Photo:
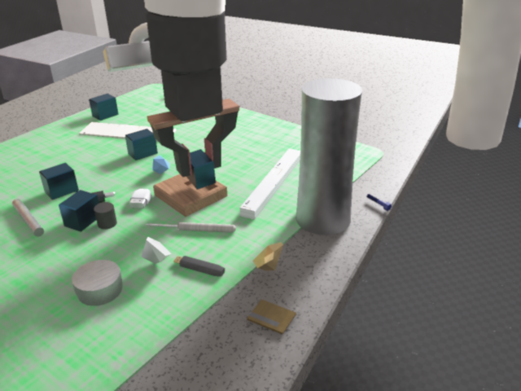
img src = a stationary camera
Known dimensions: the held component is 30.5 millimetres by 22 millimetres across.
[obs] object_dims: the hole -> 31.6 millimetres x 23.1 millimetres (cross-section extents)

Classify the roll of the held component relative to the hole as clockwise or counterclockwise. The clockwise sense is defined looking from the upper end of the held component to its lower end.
clockwise
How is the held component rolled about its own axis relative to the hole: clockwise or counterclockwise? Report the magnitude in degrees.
14° clockwise
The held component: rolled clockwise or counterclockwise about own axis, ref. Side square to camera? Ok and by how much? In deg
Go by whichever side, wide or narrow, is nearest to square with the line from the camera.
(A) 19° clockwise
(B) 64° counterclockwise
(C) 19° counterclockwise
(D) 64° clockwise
C
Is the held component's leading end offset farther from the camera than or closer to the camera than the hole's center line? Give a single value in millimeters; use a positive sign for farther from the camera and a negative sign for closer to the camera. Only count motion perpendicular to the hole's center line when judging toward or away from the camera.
-7.7
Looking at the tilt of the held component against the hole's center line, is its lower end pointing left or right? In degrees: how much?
3° right
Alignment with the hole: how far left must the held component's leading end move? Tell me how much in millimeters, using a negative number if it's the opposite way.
+0.5
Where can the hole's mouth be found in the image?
(200, 184)
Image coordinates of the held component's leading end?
(200, 180)
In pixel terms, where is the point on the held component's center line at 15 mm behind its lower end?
(199, 168)
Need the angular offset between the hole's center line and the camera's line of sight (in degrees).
59
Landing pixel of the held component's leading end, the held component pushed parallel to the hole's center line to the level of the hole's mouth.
(201, 188)
